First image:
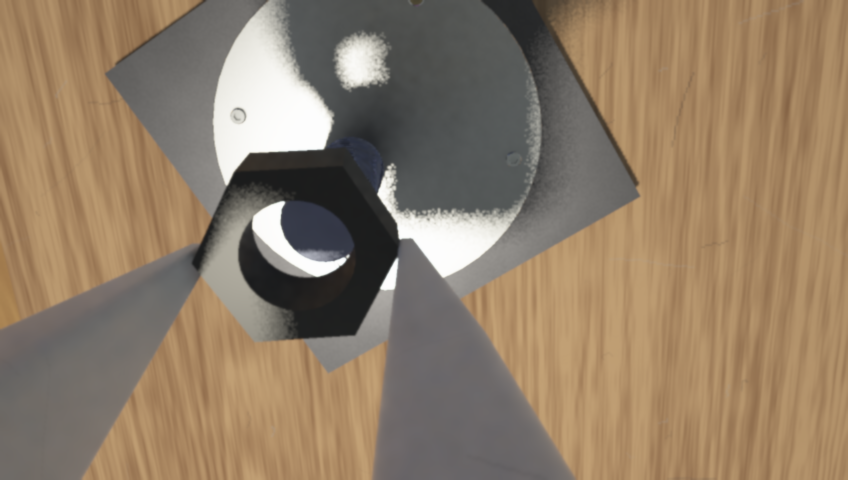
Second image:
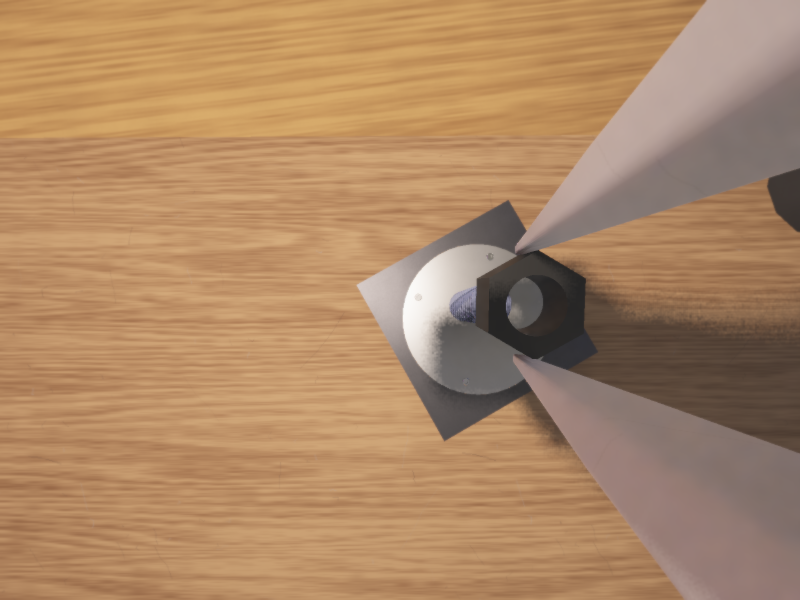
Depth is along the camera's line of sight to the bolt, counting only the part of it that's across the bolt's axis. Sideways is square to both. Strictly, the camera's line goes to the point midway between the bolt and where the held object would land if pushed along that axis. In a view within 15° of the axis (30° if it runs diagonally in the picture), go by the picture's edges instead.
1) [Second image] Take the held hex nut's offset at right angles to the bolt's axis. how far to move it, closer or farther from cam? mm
closer, 4.5 mm

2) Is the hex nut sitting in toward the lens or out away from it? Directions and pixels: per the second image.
out

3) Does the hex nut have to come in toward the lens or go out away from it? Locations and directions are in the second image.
in

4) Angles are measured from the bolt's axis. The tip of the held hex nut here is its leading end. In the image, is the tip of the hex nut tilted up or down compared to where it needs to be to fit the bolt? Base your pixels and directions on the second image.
up

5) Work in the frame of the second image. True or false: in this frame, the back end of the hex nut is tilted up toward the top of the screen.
False
